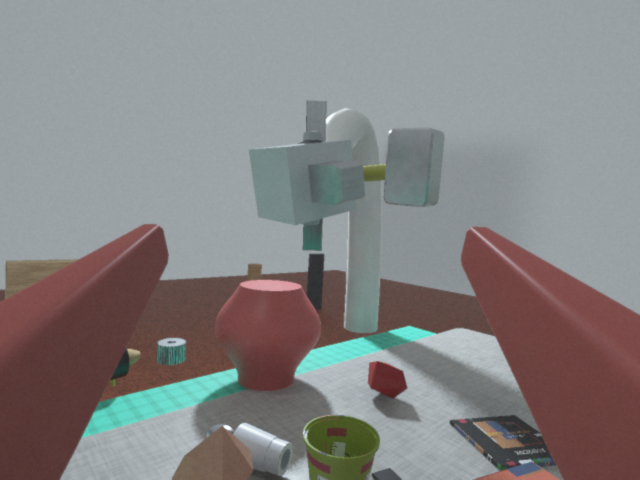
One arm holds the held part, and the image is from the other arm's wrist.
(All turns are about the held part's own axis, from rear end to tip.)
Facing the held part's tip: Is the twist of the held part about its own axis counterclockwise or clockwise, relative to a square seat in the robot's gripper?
Counterclockwise

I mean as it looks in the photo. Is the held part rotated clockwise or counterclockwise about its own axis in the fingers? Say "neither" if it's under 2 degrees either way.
Counterclockwise
